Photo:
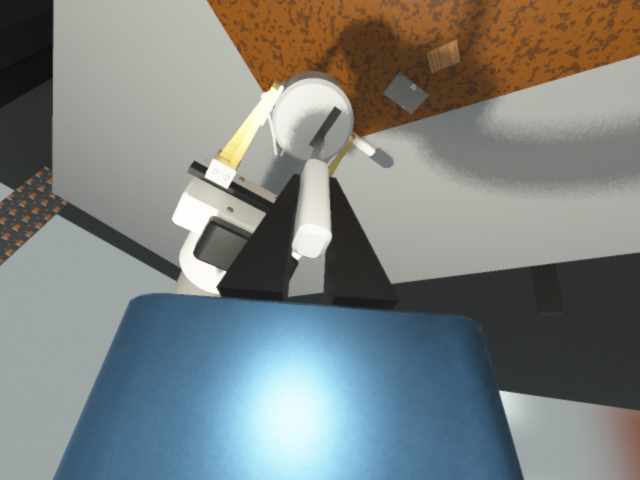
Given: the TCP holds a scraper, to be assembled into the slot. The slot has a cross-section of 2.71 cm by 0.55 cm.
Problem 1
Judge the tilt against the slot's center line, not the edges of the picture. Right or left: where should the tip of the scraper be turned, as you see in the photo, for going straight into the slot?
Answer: left
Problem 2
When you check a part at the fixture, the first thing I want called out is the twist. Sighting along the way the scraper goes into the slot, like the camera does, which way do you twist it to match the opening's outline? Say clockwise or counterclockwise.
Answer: clockwise
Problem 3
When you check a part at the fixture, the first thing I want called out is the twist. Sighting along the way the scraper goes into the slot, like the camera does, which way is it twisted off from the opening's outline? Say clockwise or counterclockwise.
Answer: counterclockwise
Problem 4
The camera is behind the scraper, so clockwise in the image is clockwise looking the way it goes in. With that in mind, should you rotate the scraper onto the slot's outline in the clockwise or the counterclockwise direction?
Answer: Rotate it in the clockwise direction.
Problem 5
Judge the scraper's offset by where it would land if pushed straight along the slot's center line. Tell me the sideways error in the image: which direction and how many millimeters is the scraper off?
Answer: Left, 6.7 mm
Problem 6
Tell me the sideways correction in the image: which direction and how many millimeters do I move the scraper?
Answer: Right, 6.7 mm
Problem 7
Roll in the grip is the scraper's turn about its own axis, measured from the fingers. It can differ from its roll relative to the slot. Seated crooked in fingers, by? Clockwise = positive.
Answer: +16°
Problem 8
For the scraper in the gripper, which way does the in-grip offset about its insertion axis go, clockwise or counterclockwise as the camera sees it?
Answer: clockwise
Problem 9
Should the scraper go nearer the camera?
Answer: Yes
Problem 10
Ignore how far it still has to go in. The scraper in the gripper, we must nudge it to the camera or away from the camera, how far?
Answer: To the camera, 7.5 mm.
